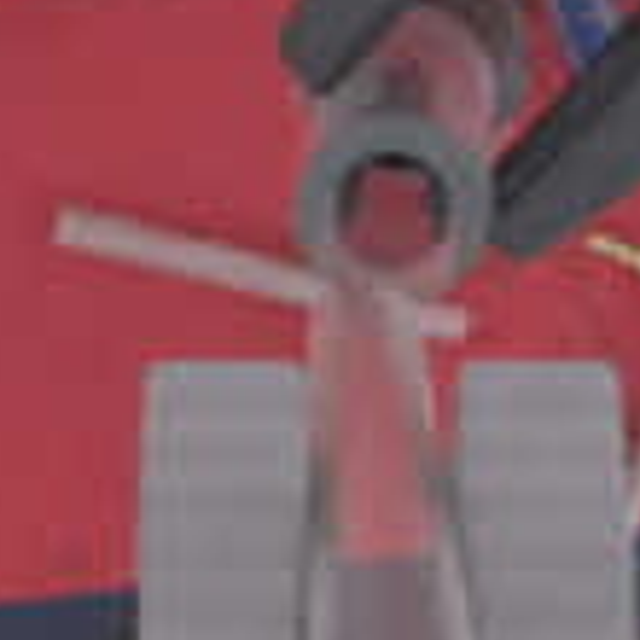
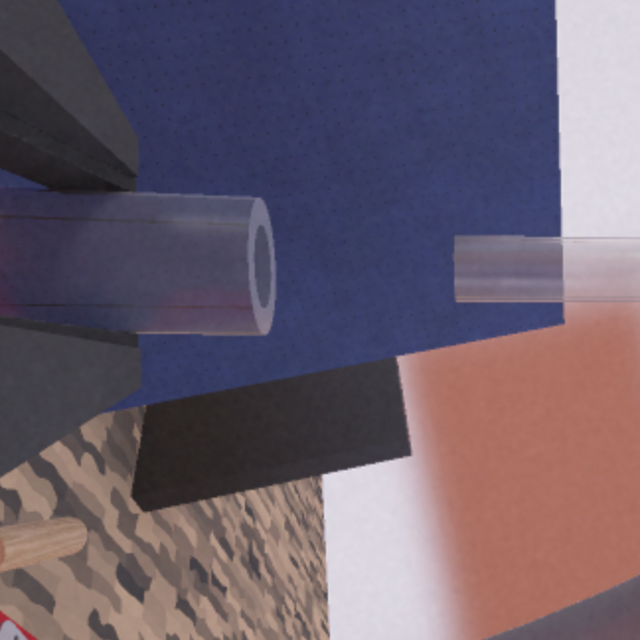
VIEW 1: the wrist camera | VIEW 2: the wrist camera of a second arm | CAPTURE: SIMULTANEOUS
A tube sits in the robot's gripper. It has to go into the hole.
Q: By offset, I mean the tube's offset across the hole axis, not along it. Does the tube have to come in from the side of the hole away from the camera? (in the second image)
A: Yes
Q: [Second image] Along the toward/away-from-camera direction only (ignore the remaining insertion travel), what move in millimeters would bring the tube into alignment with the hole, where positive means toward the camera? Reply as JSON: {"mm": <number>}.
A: {"mm": 2.0}
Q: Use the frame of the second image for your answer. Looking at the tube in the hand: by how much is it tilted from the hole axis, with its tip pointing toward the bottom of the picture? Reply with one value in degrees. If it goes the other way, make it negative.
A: 1
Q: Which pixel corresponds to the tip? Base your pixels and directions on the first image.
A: (364, 338)
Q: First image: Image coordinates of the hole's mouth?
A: (391, 211)
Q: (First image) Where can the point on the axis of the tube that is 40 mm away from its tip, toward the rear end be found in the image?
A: (386, 594)
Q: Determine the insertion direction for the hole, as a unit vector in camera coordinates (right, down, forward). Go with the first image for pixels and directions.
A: [0.10, -0.43, 0.90]
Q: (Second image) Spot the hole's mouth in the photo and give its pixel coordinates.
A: (263, 267)
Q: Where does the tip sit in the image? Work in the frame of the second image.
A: (455, 269)
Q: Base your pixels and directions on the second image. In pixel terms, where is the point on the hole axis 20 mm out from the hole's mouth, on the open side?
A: (464, 272)
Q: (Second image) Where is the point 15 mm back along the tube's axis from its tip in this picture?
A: (594, 269)
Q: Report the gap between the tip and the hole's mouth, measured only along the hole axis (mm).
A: 19.2 mm
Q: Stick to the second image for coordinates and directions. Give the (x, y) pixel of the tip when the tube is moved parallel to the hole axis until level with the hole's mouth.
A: (266, 264)
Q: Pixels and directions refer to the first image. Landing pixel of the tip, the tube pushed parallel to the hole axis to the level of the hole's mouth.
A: (378, 237)
